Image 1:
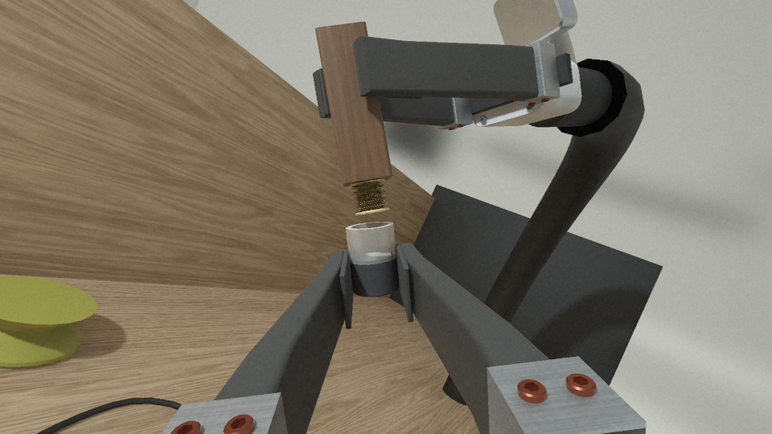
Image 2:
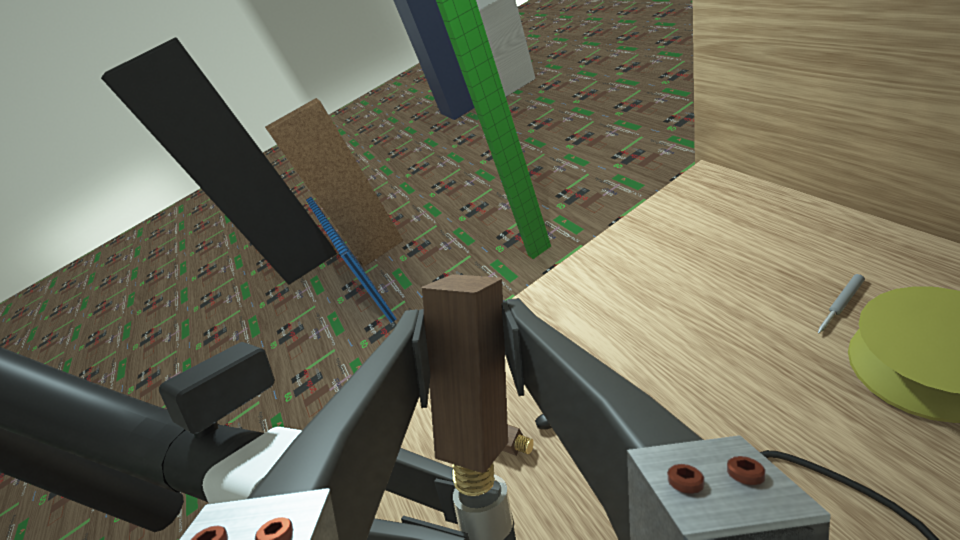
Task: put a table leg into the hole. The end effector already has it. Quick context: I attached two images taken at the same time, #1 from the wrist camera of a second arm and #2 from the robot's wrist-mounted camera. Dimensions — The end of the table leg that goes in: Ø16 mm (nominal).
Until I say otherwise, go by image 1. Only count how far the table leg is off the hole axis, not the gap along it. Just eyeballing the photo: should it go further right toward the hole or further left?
It should go further left.

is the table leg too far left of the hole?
no

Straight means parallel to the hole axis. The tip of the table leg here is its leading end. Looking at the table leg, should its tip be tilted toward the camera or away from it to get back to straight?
away

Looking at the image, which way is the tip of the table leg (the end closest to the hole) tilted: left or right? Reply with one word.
right
